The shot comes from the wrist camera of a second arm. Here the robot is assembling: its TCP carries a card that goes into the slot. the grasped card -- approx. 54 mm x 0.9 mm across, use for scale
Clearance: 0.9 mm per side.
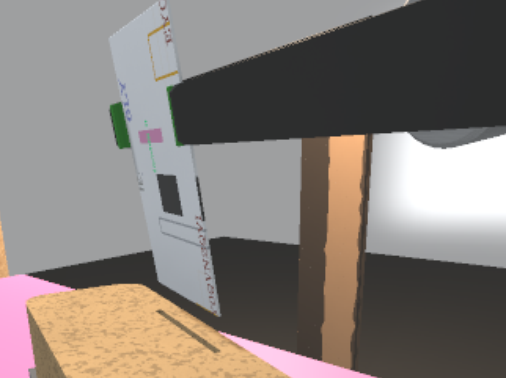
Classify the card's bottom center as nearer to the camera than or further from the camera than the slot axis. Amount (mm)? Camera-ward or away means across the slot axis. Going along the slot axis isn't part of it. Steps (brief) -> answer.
Bottom at (185, 297), slot at (184, 328)
Gap along the axis ≈ 11.6 mm
Pushed straight in, it lands at (187, 328)
Its miss has a component of 0.2 px nearer to the camera
Scale that way ≈ 0.86 px/mm
Offset = 0.2 / 0.86 = 0.2 mm
So: 0.2 mm nearer

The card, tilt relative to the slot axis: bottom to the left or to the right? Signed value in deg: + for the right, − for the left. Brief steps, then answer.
Bottom at (185, 297)
50 mm back along its center line: (158, 149)
If it were straight, that would be at (178, 146)
The difference has a component of 20.3 px to the left
At about 3.14 px/mm, that's 20.3 / 3.14 = 6.5 mm
Its rear end leans asin(6.5 / 50) = 7° that way, so its bottom points to the right
So: 7

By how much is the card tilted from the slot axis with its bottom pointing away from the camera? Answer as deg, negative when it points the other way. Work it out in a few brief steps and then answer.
If it were straight, the card would be seen about 75° from end-on
It's seen about 72° from end-on
Its rear end leans 75 - 72 = 3° nearer to the camera, so its bottom points further from the camera
So: 3
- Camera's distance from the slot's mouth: 19.5 cm
